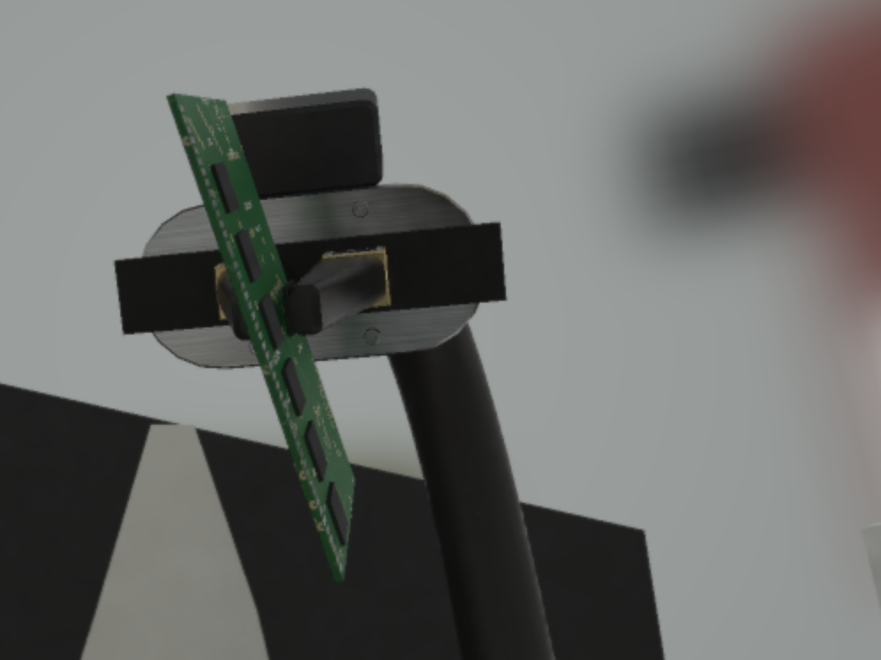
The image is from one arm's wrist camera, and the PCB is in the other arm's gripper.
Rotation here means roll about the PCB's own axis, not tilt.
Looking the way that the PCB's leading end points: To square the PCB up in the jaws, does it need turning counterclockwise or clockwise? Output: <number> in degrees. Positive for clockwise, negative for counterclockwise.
-13
